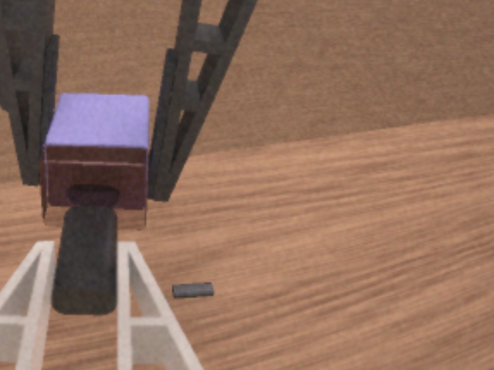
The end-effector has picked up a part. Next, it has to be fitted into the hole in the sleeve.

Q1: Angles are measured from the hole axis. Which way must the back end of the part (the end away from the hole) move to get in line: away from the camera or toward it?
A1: Away from the camera
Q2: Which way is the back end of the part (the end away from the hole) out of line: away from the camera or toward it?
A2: Toward it
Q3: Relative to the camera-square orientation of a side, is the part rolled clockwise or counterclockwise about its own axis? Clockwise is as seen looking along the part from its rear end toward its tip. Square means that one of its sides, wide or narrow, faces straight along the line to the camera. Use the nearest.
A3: counterclockwise
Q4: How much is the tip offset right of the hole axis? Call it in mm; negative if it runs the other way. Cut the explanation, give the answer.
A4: 0.0
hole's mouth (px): [93, 197]
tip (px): [90, 218]
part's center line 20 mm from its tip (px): [86, 269]
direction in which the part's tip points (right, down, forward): [0.00, -0.43, 0.90]
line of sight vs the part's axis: 29°
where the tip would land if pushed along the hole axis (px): [93, 197]
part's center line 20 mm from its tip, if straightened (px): [82, 280]
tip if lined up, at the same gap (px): [90, 218]
